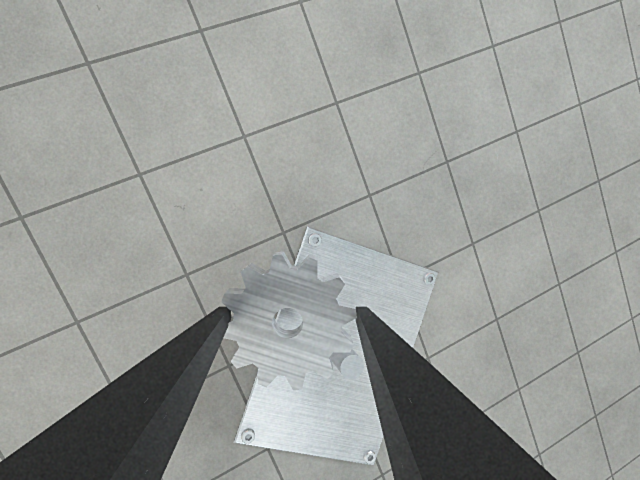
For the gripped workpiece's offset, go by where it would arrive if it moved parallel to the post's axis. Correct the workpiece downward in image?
Yes
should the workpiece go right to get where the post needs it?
yes
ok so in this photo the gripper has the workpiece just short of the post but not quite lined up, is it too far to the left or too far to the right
too far to the left
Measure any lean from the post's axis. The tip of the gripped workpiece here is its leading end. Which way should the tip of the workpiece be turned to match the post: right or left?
Left
